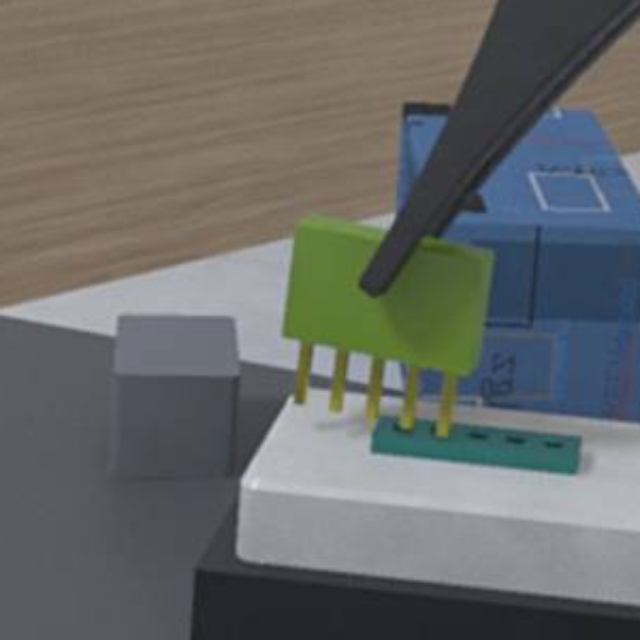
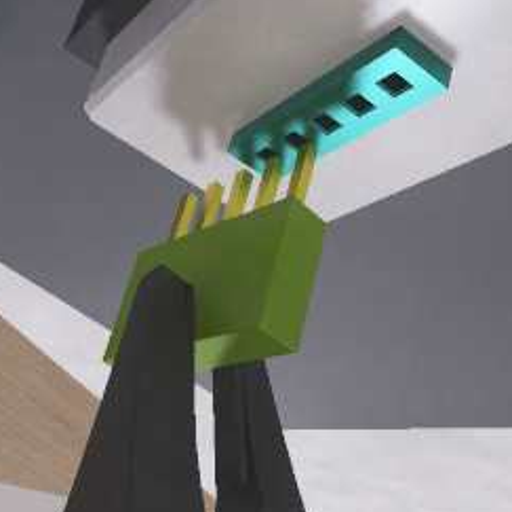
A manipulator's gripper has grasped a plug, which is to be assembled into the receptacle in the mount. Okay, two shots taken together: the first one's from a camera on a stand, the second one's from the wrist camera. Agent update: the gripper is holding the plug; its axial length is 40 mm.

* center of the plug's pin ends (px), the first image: (370, 418)
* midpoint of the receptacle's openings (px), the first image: (477, 435)
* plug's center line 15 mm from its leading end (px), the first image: (380, 350)
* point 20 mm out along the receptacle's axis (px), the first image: (485, 344)
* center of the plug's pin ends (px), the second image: (245, 173)
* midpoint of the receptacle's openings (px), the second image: (325, 124)
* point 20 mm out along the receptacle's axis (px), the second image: (299, 223)
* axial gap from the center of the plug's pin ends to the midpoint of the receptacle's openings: 1.0 mm
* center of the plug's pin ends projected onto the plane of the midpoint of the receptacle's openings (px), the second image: (246, 169)
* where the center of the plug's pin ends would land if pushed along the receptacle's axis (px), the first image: (370, 423)
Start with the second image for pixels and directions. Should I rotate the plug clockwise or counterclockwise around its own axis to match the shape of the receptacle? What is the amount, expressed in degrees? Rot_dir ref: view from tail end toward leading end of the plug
9° counterclockwise
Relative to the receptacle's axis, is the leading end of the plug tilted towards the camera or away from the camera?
away
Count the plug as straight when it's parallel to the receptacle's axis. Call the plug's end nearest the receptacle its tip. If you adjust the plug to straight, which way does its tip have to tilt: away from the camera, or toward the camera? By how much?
Toward the camera, 3 degrees
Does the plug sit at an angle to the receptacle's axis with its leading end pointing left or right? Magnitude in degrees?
0°
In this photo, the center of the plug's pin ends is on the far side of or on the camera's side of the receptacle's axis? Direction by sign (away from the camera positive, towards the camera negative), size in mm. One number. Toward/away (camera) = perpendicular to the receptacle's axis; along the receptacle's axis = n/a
19.8
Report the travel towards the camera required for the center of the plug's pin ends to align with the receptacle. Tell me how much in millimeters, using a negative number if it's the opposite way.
19.8
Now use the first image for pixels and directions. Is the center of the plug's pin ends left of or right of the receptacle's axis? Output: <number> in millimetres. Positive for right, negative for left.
-22.7
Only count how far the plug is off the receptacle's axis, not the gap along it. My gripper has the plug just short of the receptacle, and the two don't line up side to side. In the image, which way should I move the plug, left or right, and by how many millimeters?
Right, 22.7 mm
